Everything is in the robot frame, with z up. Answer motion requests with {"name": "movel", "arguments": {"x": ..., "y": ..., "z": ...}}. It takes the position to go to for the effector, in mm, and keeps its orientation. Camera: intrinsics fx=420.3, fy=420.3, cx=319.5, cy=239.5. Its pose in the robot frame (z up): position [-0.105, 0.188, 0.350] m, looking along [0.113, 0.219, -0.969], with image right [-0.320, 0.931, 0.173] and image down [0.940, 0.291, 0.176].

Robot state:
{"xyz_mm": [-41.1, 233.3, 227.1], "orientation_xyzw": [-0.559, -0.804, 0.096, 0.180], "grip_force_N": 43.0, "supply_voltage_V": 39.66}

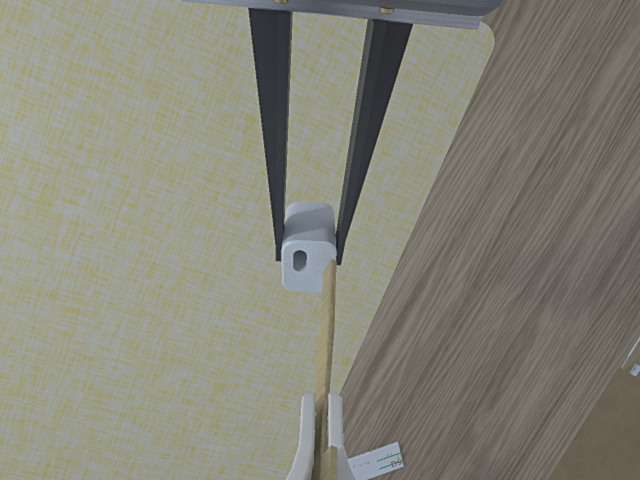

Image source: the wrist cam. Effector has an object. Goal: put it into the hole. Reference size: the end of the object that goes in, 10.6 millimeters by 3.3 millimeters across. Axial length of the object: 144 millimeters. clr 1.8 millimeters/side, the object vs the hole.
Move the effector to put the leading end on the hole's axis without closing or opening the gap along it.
{"name": "movel", "arguments": {"x": -36.5, "y": 219.0, "z": 224.6}}

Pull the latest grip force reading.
43.0 N
